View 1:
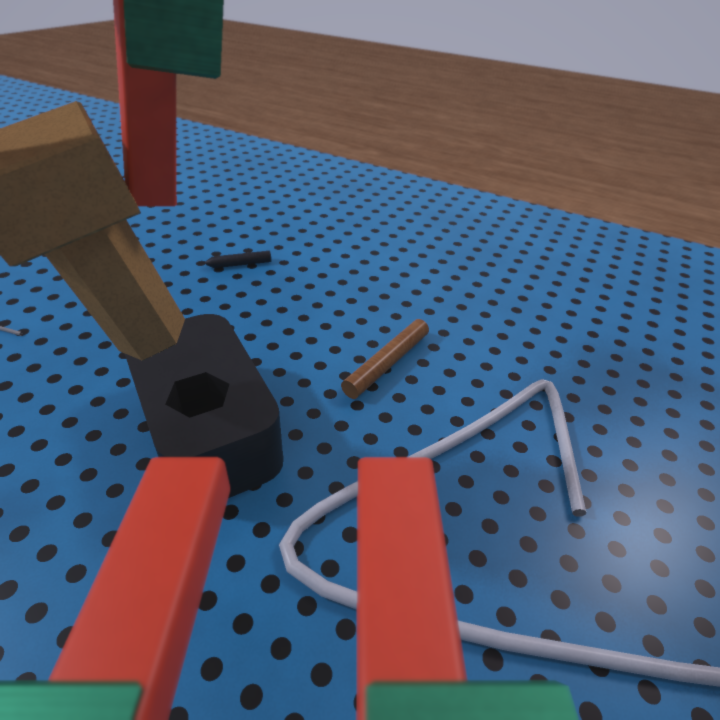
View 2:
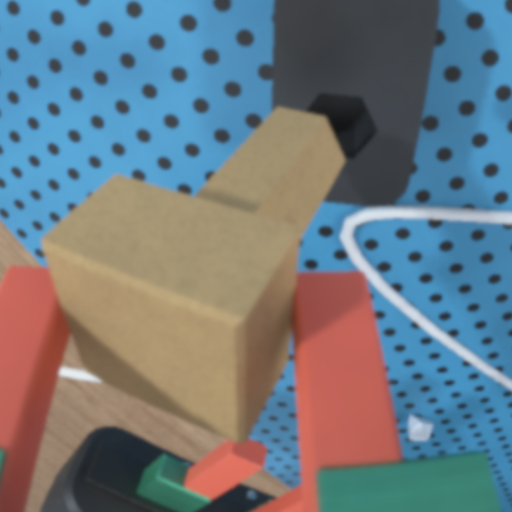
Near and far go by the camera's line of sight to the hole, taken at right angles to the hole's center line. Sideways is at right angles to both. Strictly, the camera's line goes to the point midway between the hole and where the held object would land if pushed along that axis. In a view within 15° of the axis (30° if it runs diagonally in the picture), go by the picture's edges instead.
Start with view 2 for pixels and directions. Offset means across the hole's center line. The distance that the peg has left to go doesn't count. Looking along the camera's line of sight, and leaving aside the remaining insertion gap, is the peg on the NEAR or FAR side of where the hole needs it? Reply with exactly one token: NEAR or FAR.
NEAR
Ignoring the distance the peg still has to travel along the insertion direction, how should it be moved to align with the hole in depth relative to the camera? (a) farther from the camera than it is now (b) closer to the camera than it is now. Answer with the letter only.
a
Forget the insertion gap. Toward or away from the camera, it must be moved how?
Away from the camera
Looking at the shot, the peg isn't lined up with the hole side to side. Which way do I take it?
Right
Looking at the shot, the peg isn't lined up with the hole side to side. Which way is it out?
Left
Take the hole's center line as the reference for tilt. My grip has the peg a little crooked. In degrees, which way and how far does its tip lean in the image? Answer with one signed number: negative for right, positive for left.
-14°
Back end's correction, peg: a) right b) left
a
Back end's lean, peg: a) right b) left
b
